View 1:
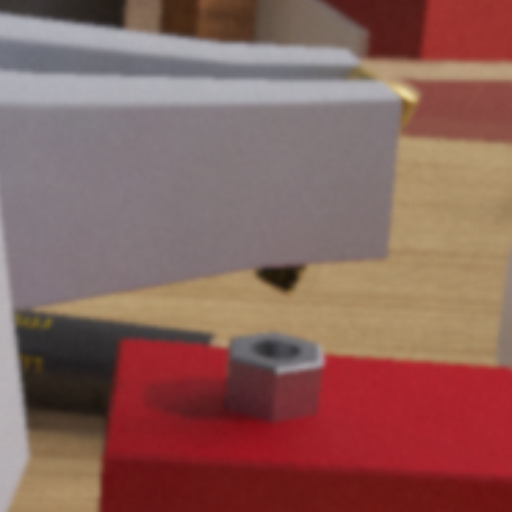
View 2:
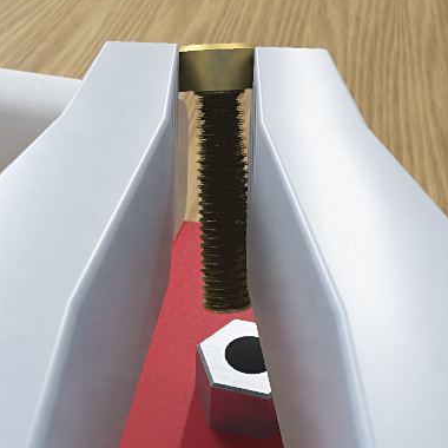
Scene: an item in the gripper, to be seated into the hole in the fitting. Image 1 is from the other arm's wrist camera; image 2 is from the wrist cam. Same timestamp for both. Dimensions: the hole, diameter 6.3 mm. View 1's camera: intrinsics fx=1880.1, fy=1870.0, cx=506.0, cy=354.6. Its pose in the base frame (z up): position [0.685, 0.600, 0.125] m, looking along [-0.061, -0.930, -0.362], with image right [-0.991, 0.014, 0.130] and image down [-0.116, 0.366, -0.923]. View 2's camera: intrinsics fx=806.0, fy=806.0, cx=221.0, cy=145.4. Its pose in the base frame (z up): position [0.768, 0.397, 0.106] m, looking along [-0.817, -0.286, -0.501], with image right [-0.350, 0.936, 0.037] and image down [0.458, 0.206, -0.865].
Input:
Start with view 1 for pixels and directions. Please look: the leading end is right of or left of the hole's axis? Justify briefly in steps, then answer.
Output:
Leading end at (272, 285), hole at (276, 349)
Gap along the axis ≈ 7.5 mm
Pushed straight in, it lands at (267, 340)
Its miss has a component of 9.2 px left
Scale that way ≈ 7.93 px/mm
Offset = 9.2 / 7.93 = 1.2 mm
=> left
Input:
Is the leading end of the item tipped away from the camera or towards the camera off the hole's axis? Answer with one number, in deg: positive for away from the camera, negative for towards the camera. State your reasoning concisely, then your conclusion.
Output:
If it were straight, the item would be seen about 70° from end-on
It's seen about 83° from end-on
Its tail end leans 83 - 70 = 13° away from the camera, so its leading end points towards the camera
=> -13
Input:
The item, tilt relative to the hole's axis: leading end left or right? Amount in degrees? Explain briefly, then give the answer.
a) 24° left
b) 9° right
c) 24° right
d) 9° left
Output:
Leading end at (272, 285)
20 mm back along its center line: (350, 148)
If it were straight, that would be at (286, 133)
The difference has a component of 65.1 px right
At about 8.12 px/mm, that's 65.1 / 8.12 = 8.0 mm
Its tail end leans asin(8.0 / 20) = 24° that way, so its leading end points left
=> a
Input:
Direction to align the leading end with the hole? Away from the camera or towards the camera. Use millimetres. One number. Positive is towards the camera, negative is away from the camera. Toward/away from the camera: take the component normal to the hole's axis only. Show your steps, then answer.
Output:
View 1: leading end at (272, 285), hole at (276, 349)
View 2: leading end at (227, 307), hole at (250, 354)
Let g be the gap along the axis, d the offset away from view 1's camera, and s the offset to the right in view 1
s ≈ -1.2 mm
In view 1 it looks 8.1 mm out along the axis: 0.93 g + 0.37 d = 8.1
In view 2 it looks -3.0 mm across the axis (right is positive): -0.98 d + 0.2 s = -3.0
Solving: g = 7.6 mm, d = 2.8 mm
=> 2.8
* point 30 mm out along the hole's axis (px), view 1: (297, 121)
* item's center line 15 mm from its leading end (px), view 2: (222, 176)
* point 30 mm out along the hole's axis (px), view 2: (267, 135)
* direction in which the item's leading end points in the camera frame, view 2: [0.04, 1.00, 0.07]
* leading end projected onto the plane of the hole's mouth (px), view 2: (225, 355)
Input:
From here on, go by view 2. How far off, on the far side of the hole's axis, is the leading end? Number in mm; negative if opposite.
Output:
-0.5
